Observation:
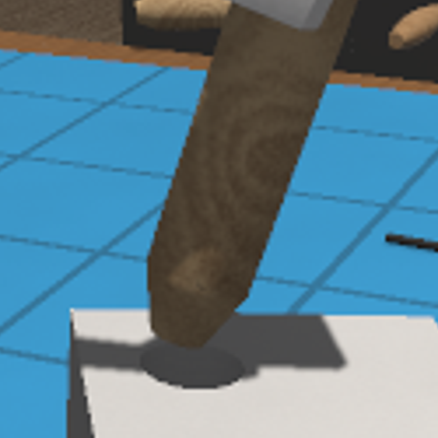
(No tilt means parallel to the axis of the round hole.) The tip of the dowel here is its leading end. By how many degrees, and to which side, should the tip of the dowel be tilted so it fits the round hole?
13.9° to the right

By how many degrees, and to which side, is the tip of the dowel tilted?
13.9° to the left

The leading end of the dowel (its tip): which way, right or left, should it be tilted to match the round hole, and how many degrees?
Right, 13.9°

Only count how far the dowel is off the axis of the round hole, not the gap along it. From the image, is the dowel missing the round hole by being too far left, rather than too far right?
Yes

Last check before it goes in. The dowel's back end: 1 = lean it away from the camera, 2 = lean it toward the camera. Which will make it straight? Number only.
2
